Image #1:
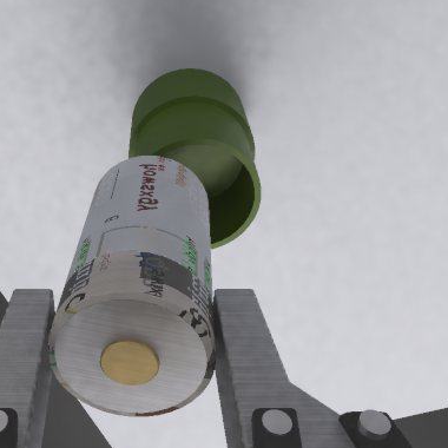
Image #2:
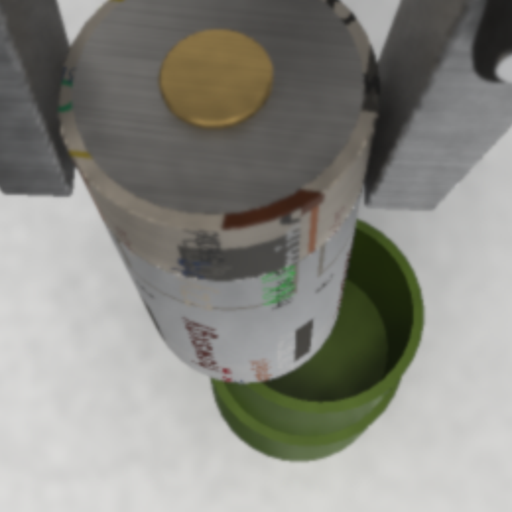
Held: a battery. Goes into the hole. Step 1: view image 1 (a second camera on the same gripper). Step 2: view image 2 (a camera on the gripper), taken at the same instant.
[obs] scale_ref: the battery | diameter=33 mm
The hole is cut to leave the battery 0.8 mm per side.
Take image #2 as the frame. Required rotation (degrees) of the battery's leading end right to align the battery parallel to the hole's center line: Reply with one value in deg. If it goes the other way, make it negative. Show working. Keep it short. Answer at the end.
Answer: Leading end at (244, 289)
50 mm back along its center line: (223, 138)
If it were straight, that would be at (246, 150)
The difference has a component of 24.4 px left
At about 8.75 px/mm, that's 24.4 / 8.75 = 2.8 mm
Its rear end leans asin(2.8 / 50) = 3° that way, so its leading end points right
=> -3
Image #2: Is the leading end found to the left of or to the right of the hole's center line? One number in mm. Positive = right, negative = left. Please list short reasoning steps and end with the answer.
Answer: Leading end at (244, 289), hole at (317, 306)
Gap along the axis ≈ 7.2 mm
Pushed straight in, it lands at (244, 301)
Its miss has a component of 73.0 px left
Scale that way ≈ 5.56 px/mm
Offset = 73.0 / 5.56 = 13.1 mm
=> -13.1
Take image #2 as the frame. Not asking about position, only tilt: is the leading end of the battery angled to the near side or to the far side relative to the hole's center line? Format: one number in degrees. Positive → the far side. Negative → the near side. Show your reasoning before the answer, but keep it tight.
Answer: If it were straight, the battery would be seen about 18° from end-on
It's seen about 20° from end-on
Its rear end leans 20 - 18 = 2° to the far side, so its leading end points to the near side
=> -2
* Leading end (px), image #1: (150, 208)
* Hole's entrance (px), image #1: (195, 198)
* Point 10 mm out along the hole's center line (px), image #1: (197, 216)
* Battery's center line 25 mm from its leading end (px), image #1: (143, 257)
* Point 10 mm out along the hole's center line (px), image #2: (322, 289)
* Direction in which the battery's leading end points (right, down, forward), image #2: [0.07, 0.38, 0.92]
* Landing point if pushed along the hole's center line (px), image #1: (150, 195)
